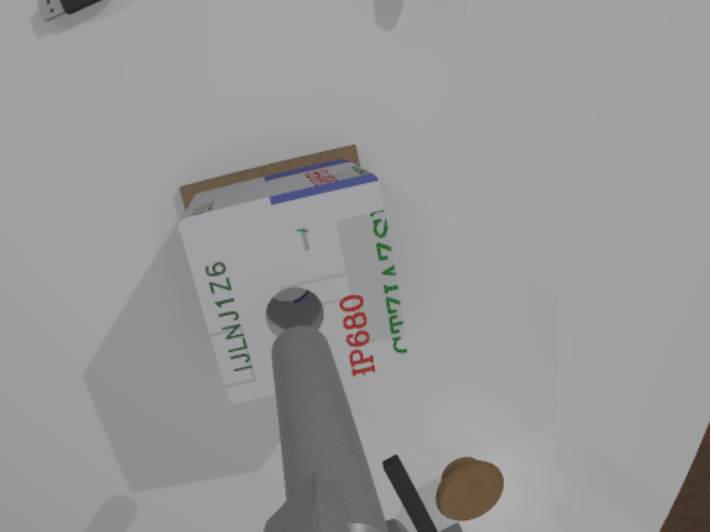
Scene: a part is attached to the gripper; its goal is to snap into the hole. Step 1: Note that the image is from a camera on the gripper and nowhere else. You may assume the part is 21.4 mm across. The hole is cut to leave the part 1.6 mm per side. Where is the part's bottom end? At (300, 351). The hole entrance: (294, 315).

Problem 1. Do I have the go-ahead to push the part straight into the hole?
Yes. It's lined up and straight, so slide it straight in.
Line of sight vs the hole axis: 22°
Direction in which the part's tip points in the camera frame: [0.04, -0.34, 0.94]
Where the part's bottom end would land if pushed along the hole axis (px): (293, 317)
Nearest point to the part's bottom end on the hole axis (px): (302, 348)
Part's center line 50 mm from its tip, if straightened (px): (314, 424)
